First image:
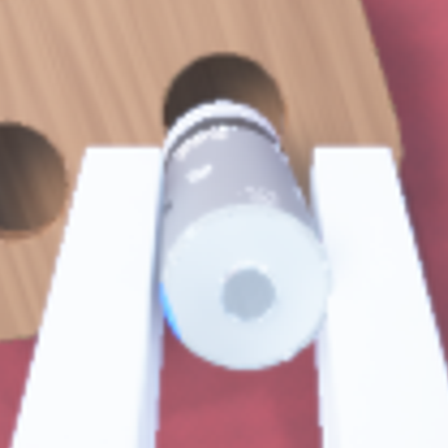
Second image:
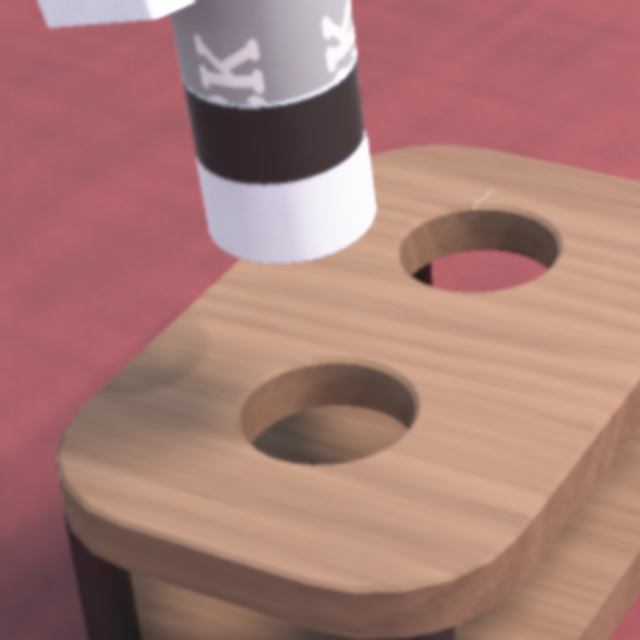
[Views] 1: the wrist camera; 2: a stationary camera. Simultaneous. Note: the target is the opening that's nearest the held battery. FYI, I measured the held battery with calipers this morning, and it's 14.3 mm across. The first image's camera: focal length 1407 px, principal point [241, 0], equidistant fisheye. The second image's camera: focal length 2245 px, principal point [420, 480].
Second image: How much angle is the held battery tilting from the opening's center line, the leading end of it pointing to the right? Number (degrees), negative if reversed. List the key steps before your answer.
Leading end at [292, 219]
10 mm back along its center line: [276, 118]
If it were straight, that would be at [281, 115]
The difference has a component of 5.2 px to the left
At about 12.1 px/mm, that's 5.2 / 12.1 = 0.4 mm
Its rear end leans asin(0.4 / 10) = 2° that way, so its leading end points to the right
Answer: 2

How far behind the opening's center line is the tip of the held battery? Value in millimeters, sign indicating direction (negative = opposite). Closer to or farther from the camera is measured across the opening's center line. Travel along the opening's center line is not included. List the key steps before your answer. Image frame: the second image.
Leading end at [292, 219], opening at [326, 409]
Gap along the axis ≈ 18.9 mm
Pushed straight in, it lands at [310, 399]
Its miss has a component of 11.0 px away from the viewer
Scale that way ≈ 6.4 px/mm
Offset = 11.0 / 6.4 = 1.7 mm
Answer: 1.7
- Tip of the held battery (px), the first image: [222, 162]
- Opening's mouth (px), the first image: [224, 115]
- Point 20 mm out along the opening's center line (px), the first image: [222, 145]
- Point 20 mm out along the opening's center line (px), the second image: [308, 217]
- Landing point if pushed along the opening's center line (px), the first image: [224, 132]

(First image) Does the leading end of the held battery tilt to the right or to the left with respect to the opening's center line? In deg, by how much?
3 deg left
